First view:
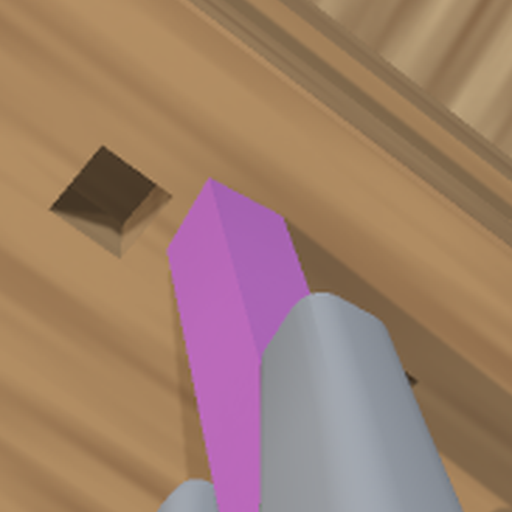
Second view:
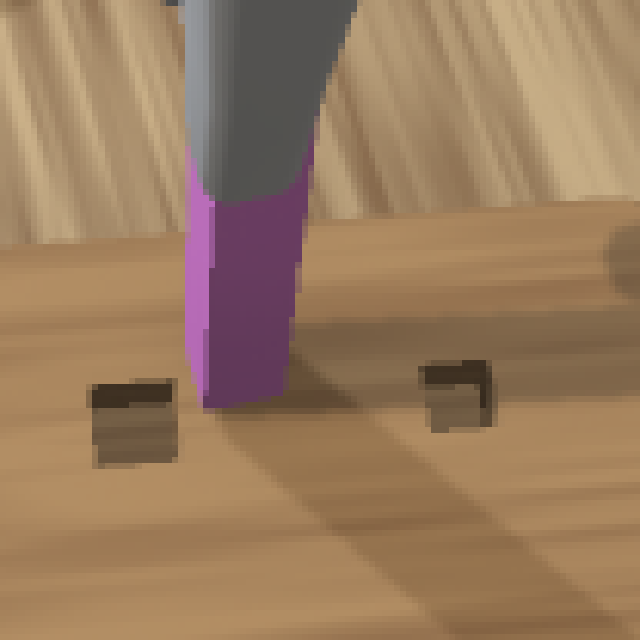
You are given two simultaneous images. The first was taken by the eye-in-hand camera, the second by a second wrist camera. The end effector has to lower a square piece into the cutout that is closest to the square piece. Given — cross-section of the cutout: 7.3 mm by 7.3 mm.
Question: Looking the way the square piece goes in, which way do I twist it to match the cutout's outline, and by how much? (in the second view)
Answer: Clockwise, 8°
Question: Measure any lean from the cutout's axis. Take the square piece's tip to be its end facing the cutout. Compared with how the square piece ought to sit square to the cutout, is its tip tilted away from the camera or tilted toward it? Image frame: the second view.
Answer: Toward it
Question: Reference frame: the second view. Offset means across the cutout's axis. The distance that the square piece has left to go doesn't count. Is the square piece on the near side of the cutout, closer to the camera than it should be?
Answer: No
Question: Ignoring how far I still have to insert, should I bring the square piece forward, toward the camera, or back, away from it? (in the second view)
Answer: I should bring it forward.
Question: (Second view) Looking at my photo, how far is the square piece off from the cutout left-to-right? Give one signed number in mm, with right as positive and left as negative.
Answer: +7.9 mm
